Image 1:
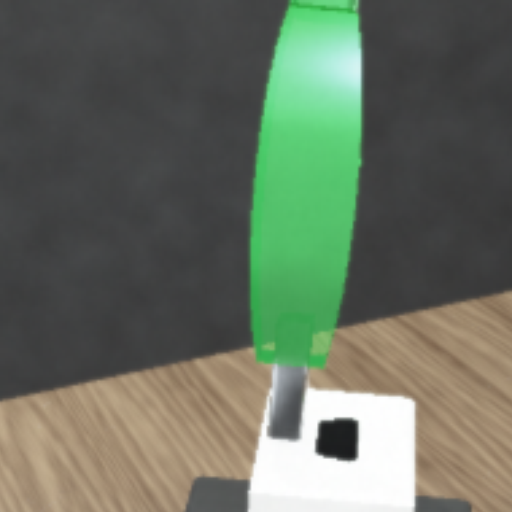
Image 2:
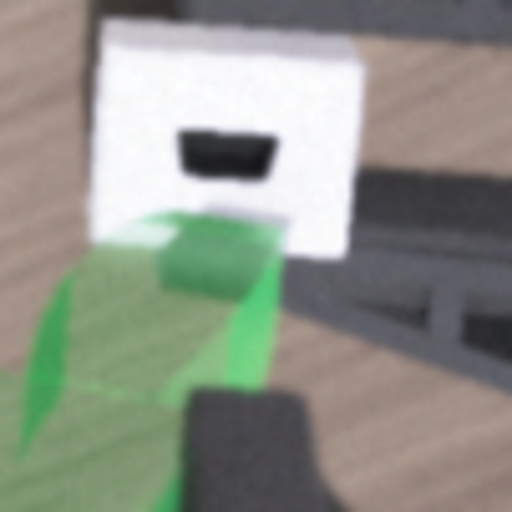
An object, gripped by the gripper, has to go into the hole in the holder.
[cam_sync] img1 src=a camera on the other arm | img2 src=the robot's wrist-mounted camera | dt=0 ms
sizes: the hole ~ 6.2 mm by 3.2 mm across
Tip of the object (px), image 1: (285, 433)
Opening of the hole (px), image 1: (337, 438)
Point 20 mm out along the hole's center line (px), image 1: (361, 185)
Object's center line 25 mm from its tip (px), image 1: (317, 85)
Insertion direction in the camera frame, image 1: [-0.09, 0.91, 0.40]
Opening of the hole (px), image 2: (226, 155)
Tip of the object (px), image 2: (248, 227)
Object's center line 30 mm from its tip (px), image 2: (84, 435)
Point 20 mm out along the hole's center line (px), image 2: (261, 288)
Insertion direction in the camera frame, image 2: [-0.02, -0.21, 0.98]
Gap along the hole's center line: 1.0 mm
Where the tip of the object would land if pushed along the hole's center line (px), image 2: (247, 221)
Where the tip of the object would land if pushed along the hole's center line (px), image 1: (284, 444)
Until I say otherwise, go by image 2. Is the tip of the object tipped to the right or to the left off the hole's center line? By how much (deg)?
Right, 18°
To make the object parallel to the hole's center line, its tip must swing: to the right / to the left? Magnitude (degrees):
Left, 18°
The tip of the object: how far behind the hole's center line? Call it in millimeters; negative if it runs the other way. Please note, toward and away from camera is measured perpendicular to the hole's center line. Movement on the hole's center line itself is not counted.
4.1
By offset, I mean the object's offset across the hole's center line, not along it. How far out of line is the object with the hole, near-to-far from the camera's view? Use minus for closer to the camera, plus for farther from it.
+4.1 mm
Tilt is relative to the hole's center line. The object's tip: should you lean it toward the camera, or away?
toward
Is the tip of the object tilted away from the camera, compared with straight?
Yes
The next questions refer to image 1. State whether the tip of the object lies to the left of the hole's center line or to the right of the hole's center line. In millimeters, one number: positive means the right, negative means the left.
-3.8
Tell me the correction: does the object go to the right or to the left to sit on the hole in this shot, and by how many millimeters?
To the right, 3.8 millimeters
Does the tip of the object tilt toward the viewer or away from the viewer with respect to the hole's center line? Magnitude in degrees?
Toward, 19°
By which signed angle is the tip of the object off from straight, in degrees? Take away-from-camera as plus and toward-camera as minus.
-19°
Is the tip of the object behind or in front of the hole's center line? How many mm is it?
In front, 1.4 mm
